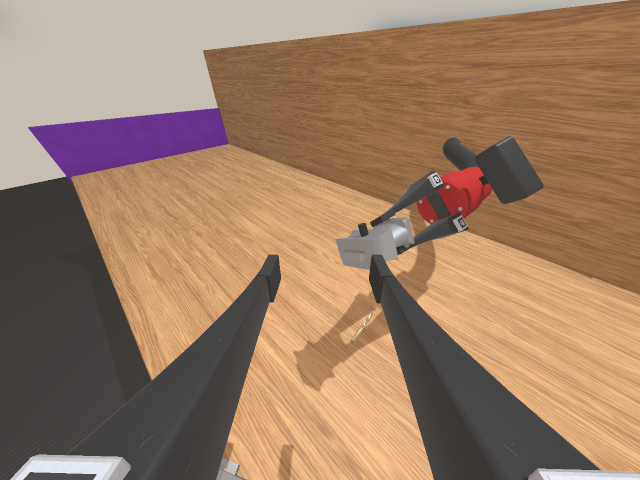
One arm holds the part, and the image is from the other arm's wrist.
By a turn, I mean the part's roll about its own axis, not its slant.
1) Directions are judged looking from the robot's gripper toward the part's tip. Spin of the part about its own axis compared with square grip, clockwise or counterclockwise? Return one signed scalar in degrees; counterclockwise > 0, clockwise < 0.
+19
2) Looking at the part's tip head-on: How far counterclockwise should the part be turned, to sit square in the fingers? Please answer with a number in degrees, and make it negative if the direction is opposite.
+19
